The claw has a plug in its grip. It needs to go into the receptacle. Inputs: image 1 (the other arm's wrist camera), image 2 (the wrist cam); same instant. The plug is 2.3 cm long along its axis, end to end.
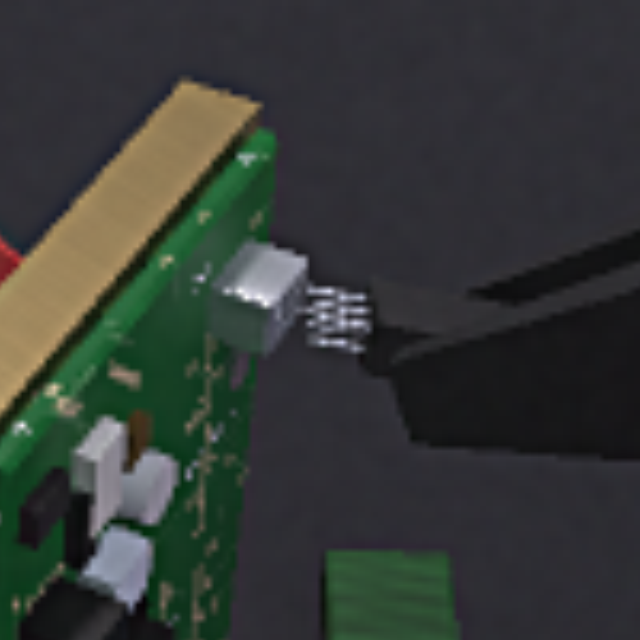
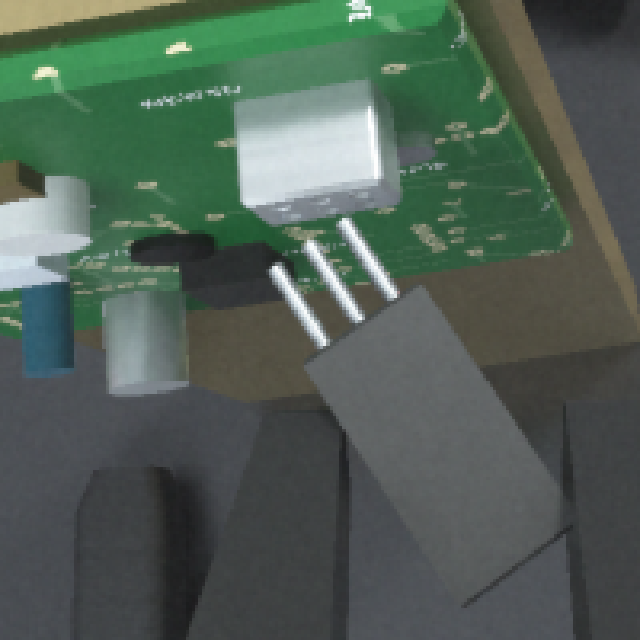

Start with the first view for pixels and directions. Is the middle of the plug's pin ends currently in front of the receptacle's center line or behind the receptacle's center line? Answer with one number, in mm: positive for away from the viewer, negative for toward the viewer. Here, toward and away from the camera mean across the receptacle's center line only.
-1.3
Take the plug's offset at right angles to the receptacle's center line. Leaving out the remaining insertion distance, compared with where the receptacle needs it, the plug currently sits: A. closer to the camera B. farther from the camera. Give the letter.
A
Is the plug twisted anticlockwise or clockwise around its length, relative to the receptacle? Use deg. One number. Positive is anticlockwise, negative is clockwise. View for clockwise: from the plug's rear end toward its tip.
-10
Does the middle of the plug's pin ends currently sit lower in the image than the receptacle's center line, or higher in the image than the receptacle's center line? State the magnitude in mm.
higher, 0.1 mm
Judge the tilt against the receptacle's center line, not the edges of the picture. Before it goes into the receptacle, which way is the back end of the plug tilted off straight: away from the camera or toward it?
The back end is tilted 27° away from the camera.
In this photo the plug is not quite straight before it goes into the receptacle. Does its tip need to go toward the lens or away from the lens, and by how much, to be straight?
Away from the lens, 27°
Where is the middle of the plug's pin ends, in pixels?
[309, 314]
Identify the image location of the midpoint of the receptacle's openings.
[288, 308]
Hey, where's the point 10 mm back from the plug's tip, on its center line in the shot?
[404, 332]
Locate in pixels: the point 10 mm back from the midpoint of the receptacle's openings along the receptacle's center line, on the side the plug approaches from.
[380, 339]
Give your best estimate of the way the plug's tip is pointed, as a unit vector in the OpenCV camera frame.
[-0.98, -0.20, -0.04]
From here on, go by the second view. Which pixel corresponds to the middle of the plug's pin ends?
[309, 246]
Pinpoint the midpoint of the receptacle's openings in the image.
[323, 206]
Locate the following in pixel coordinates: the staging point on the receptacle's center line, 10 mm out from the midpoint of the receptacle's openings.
[339, 364]
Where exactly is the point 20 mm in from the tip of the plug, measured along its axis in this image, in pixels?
[491, 521]
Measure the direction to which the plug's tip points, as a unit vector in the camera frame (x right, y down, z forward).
[-0.57, -0.80, 0.20]
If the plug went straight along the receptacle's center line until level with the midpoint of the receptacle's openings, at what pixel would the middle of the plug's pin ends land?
[305, 205]
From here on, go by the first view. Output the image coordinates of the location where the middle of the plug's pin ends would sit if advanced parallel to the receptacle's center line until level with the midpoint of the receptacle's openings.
[285, 306]
